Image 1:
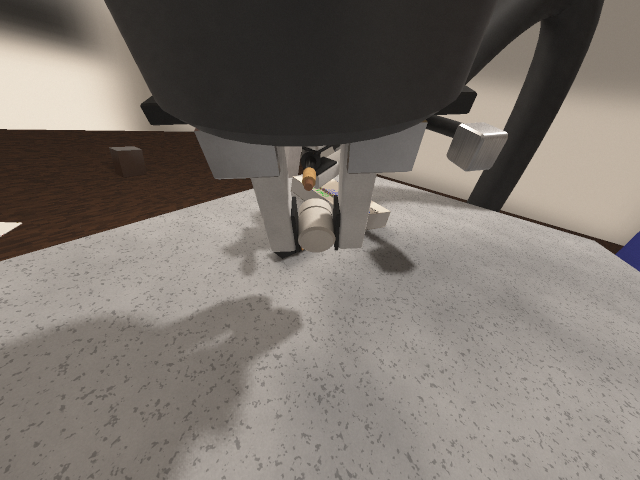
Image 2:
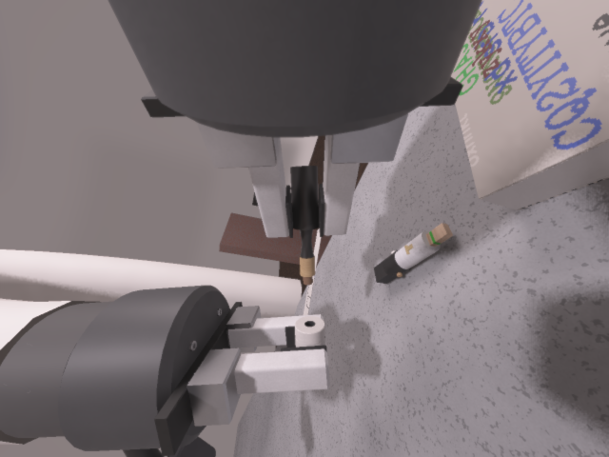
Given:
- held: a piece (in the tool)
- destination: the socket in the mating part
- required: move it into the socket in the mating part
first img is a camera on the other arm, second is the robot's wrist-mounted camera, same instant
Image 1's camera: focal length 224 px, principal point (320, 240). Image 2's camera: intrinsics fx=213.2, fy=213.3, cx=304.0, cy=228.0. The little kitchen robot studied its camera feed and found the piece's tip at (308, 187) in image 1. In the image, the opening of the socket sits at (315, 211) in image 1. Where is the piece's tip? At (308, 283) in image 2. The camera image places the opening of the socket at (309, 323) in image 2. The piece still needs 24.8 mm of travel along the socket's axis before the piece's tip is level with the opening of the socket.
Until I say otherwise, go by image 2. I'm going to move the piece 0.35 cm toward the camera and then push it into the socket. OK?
Not yet. Swing the piece's rear end 4° away from the camera, pivoting on its tip. Then make that move, and slide it straight in.
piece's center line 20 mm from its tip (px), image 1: (309, 171)
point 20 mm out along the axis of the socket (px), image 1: (314, 191)
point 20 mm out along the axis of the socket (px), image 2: (308, 292)
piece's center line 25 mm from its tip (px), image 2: (306, 243)
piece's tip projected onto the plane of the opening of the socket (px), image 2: (309, 320)
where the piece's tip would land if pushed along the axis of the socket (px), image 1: (309, 211)
